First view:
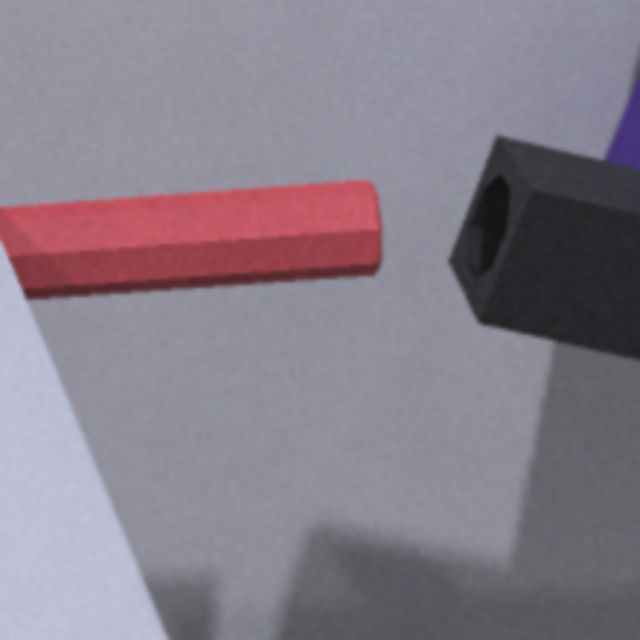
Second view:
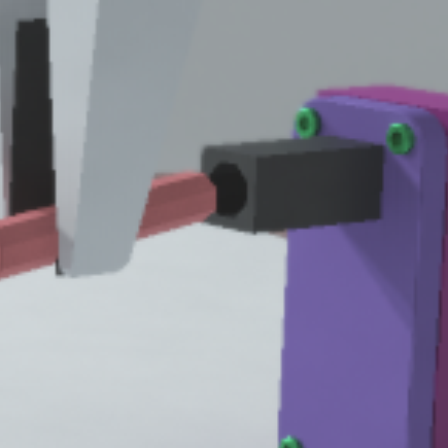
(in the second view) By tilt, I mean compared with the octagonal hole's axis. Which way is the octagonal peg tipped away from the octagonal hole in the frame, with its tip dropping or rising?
rising

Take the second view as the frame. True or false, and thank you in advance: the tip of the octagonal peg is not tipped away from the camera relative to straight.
False

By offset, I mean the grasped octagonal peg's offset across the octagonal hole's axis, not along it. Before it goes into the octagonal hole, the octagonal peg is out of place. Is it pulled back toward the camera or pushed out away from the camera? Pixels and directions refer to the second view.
Pulled back

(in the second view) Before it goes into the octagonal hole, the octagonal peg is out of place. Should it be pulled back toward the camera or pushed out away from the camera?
Pushed out
